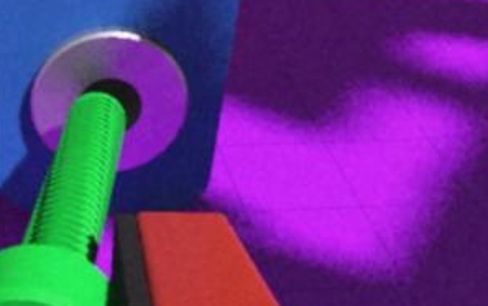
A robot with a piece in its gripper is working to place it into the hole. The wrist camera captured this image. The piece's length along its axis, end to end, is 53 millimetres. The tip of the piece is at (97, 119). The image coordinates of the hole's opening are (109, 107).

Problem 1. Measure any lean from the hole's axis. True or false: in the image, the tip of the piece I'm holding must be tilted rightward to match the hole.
False

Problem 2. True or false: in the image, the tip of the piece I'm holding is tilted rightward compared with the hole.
True

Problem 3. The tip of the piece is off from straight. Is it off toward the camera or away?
away

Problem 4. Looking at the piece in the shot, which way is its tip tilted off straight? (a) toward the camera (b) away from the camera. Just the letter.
b

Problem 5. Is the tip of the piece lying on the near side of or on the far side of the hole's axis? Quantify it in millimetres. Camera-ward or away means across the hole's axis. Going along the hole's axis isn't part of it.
1.0 mm to the near side

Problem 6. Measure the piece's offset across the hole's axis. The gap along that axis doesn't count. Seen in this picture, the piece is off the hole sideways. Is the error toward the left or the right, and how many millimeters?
Toward the left, 1.8 mm

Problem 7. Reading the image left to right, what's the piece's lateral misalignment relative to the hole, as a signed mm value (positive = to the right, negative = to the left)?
-1.8 mm

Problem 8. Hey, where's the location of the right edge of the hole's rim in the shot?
(142, 104)

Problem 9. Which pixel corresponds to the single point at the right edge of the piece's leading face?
(125, 118)

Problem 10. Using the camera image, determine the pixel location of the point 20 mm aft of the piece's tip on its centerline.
(77, 188)

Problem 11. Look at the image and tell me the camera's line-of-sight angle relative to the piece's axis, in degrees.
24

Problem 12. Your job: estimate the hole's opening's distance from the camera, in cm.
13.2 cm

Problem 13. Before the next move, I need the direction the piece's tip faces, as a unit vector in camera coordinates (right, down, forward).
[0.14, -0.58, 0.80]

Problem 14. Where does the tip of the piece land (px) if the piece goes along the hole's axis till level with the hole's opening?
(95, 102)

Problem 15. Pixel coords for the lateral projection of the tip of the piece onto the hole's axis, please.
(111, 124)

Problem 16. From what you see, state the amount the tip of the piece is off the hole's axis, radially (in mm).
2.1
